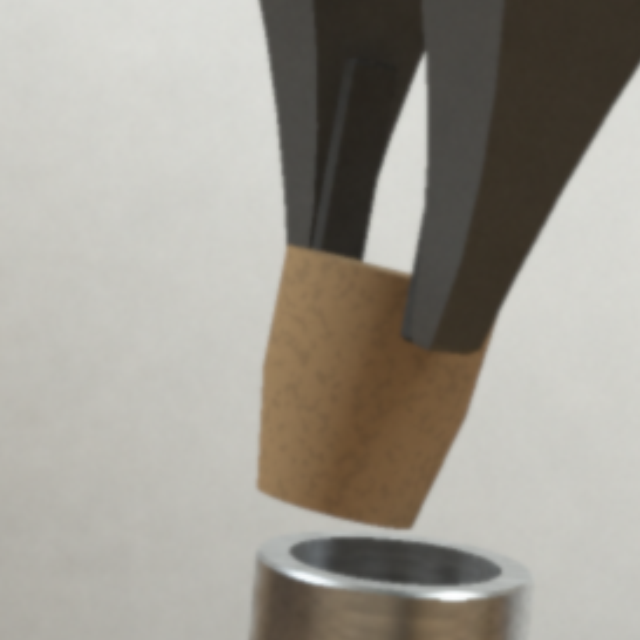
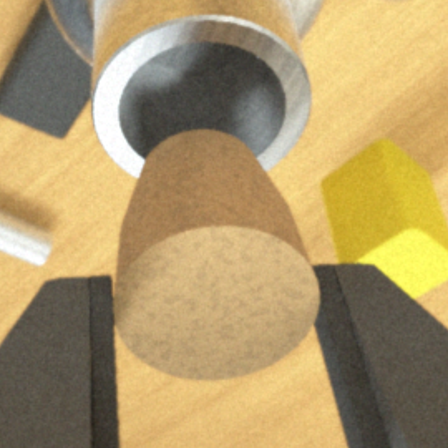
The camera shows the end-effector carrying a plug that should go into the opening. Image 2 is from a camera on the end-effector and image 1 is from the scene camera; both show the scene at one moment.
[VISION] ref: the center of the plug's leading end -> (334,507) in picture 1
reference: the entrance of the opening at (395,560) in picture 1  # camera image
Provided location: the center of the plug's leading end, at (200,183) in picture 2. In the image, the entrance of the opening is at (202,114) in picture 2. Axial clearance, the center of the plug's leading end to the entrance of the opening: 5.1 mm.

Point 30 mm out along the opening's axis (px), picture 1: (424,253)
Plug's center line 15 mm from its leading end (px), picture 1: (373,355)
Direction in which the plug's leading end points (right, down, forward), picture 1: [-0.24, 0.97, 0.08]
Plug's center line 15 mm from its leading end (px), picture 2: (209,259)
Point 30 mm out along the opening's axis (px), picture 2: (222,308)
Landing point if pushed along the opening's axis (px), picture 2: (197,156)
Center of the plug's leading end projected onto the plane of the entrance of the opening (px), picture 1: (329,559)

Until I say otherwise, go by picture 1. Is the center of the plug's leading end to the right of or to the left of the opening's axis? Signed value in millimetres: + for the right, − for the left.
-6.3

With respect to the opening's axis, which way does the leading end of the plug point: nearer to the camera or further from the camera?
Nearer

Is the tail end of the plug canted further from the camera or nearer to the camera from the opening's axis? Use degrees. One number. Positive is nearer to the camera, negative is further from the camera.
-4

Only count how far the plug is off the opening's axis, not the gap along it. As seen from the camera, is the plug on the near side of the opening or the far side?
near

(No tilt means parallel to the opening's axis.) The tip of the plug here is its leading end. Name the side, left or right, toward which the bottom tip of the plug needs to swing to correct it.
right

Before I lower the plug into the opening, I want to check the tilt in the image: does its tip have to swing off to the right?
Yes
